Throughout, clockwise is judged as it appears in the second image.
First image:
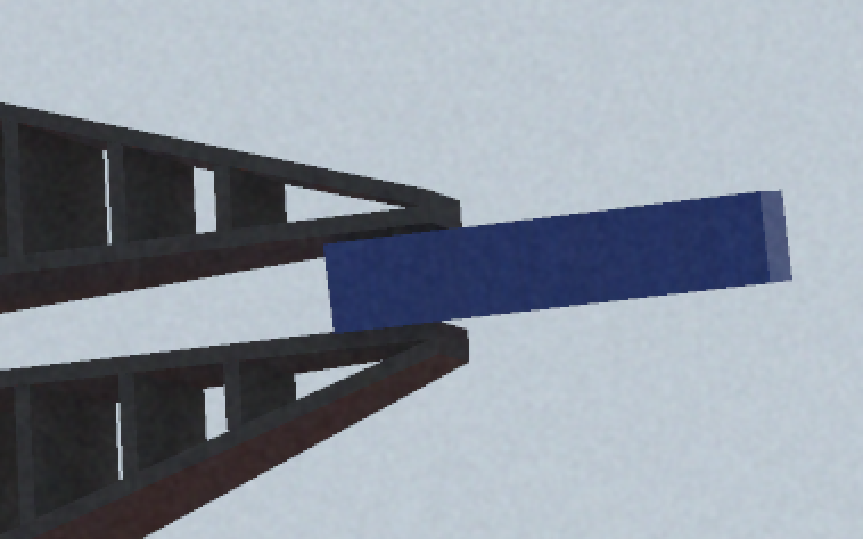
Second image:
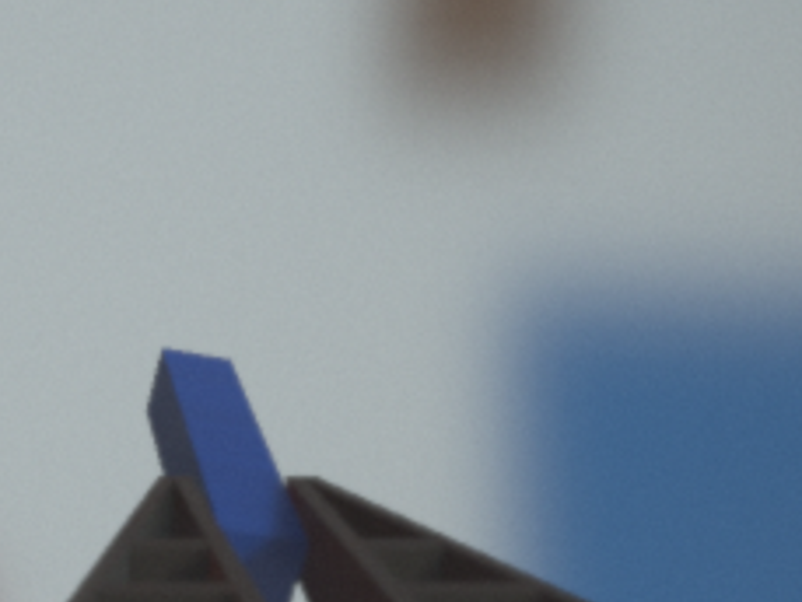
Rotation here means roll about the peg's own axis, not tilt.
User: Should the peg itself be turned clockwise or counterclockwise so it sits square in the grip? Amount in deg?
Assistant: Counterclockwise, 10.4°
